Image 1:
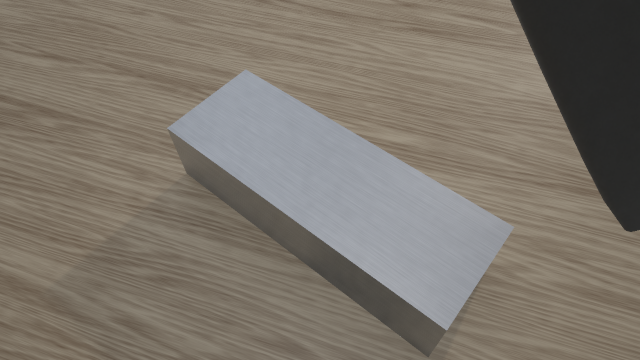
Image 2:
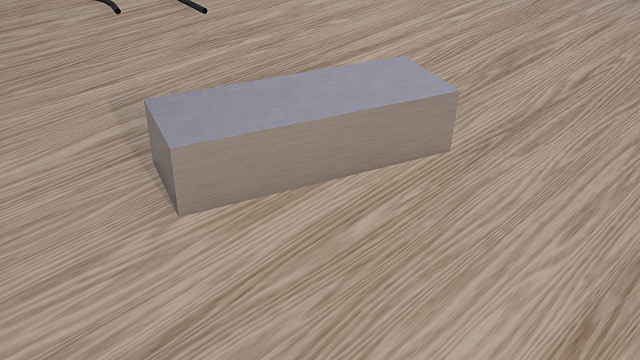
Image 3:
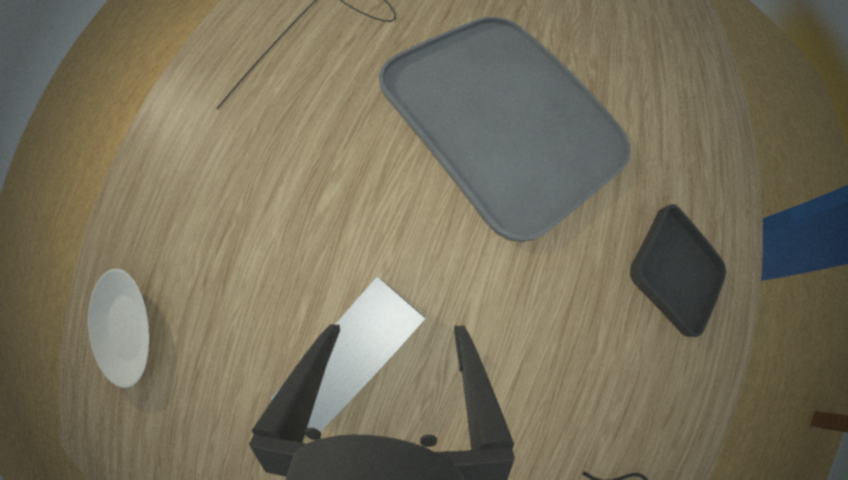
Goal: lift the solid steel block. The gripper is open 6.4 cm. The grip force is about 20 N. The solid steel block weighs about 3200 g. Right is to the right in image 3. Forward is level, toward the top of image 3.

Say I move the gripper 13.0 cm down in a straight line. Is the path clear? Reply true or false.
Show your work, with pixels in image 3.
Path of the gripper's tip: [396, 328] to [408, 319]
Height above the table: 16.1 cm to 3.1 cm
After 11.9 cm, a finger hits the solid steel block at [372, 321].
Answer: false
